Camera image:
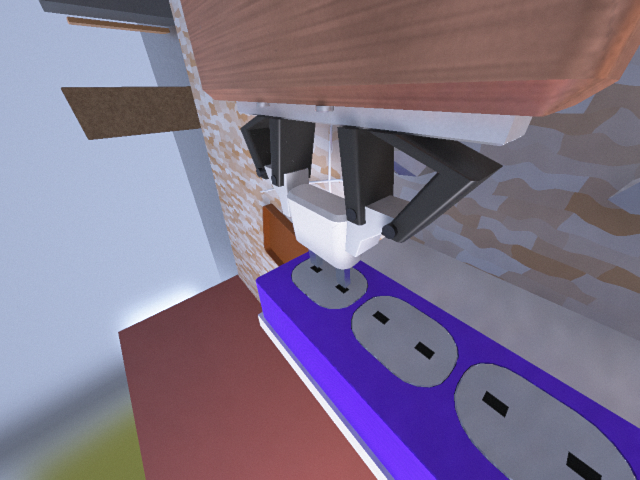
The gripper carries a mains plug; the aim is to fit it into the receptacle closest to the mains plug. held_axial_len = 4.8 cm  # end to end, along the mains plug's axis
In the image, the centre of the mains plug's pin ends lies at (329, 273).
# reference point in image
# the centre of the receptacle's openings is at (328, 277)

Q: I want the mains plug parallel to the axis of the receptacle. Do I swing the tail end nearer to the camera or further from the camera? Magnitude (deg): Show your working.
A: Tip at (329, 273)
30 mm back along its center line: (324, 230)
If it were straight, that would be at (330, 227)
The difference has a component of 2.9 px nearer to the camera
At about 1.05 px/mm, that's 2.9 / 1.05 = 2.8 mm
Its tail end leans asin(2.8 / 30) = 5° that way, so its tip points further from the camera
So: further, 5°
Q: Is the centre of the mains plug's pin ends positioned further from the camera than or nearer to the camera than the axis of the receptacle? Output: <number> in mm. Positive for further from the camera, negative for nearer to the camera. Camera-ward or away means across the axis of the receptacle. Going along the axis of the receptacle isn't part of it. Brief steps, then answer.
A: Tip at (329, 273), receptacle at (328, 277)
Gap along the axis ≈ 4.4 mm
Pushed straight in, it lands at (329, 279)
Its miss has a component of 1.0 px nearer to the camera
Scale that way ≈ 1.2 px/mm
Offset = 1.0 / 1.2 = 0.8 mm
So: -0.8
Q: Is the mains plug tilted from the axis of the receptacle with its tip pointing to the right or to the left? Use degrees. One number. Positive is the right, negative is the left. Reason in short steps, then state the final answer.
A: Tip at (329, 273)
30 mm back along its center line: (324, 230)
If it were straight, that would be at (330, 227)
The difference has a component of 5.4 px to the left
At about 2.04 px/mm, that's 5.4 / 2.04 = 2.6 mm
Its tail end leans asin(2.6 / 30) = 5° that way, so its tip points to the right
So: +5
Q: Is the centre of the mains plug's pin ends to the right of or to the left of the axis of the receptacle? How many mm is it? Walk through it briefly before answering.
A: Tip at (329, 273), receptacle at (328, 277)
Gap along the axis ≈ 4.4 mm
Pushed straight in, it lands at (329, 279)
Its miss has a component of 0.9 px to the right
Scale that way ≈ 1.73 px/mm
Offset = 0.9 / 1.73 = 0.5 mm
So: right, 0.5 mm
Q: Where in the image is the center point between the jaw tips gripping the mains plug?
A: (325, 226)
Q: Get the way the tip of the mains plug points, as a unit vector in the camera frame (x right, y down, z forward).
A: [0.11, 0.78, 0.62]
